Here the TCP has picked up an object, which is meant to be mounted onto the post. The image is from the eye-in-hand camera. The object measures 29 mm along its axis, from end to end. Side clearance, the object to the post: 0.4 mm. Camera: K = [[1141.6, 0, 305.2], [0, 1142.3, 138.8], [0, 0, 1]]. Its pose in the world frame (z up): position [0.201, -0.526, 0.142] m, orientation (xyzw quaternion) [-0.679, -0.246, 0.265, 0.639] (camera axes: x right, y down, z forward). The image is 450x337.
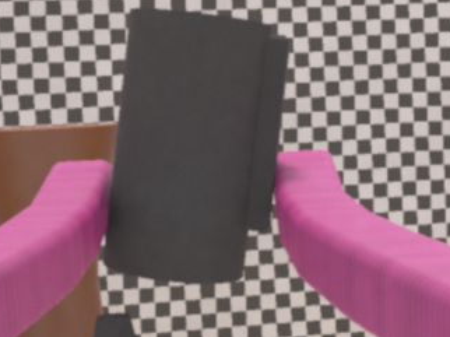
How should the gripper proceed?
Swing the object's top 9 deg left, pivoting on its bottom. Shift the object 7 mm left and 4 mm closer to the camera. Then push it straight on.
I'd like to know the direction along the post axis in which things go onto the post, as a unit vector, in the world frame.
[0.00, 0.00, -1.00]
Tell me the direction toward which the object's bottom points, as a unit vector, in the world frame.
[-0.11, -0.12, -0.99]
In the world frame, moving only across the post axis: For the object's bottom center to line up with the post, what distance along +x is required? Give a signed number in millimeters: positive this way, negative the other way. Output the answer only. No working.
-1
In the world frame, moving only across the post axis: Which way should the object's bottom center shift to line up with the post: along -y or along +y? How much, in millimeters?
8 mm -y
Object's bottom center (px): (173, 271)
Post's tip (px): (113, 316)
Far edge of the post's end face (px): (113, 312)
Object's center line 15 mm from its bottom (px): (187, 141)
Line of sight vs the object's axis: 81 deg
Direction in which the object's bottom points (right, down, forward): [-0.11, 0.99, 0.03]
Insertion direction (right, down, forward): [0.04, 1.00, 0.04]
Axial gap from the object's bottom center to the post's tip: 4 mm
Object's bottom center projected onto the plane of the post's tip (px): (175, 304)
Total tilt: 9 deg
